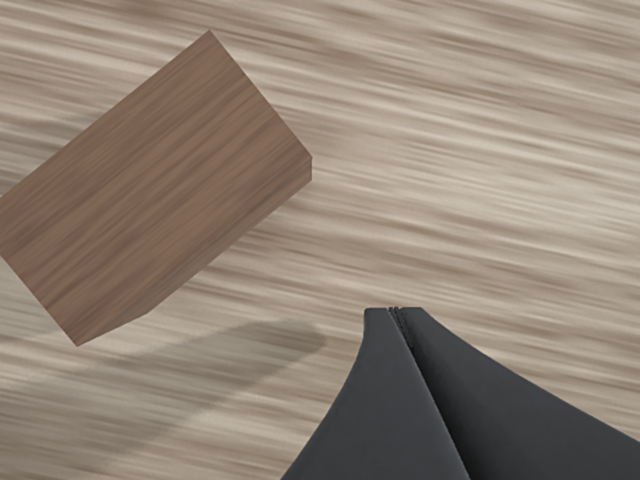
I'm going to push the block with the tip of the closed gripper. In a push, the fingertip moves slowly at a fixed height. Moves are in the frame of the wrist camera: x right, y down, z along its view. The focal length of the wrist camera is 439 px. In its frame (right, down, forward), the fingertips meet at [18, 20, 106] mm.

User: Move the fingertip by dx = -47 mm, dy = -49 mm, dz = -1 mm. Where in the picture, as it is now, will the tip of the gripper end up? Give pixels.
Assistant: [195, 118]

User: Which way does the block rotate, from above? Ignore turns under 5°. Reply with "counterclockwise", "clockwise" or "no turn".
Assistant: counterclockwise
